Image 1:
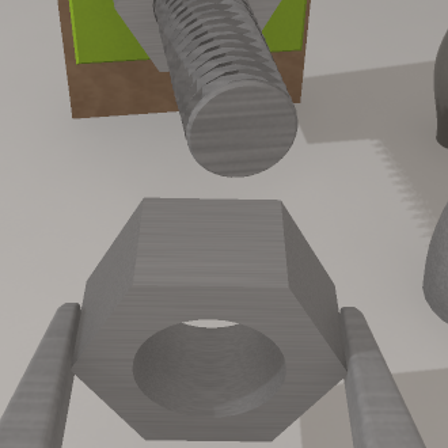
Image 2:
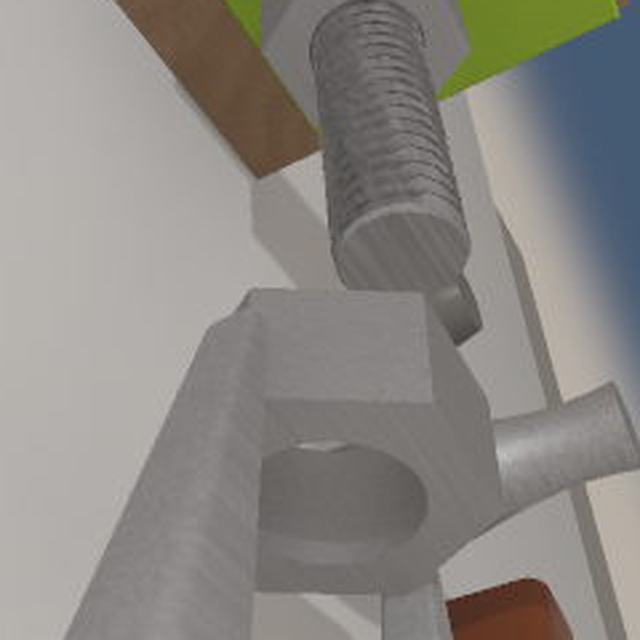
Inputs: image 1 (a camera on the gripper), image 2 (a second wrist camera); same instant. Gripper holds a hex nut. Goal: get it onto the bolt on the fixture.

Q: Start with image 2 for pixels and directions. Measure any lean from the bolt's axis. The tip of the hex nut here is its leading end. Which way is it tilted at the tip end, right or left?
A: right

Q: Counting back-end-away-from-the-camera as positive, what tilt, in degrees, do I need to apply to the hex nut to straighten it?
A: 9 degrees

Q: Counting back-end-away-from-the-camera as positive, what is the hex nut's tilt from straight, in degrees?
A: -9 degrees

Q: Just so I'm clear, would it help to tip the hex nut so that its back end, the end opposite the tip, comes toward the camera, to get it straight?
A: No

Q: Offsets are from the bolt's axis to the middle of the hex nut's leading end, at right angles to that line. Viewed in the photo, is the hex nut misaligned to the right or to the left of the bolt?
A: Left

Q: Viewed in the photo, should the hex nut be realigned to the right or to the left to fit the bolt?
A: Right

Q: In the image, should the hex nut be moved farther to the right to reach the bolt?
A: Yes

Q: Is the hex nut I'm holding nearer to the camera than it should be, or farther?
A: It's nearer than it should be.
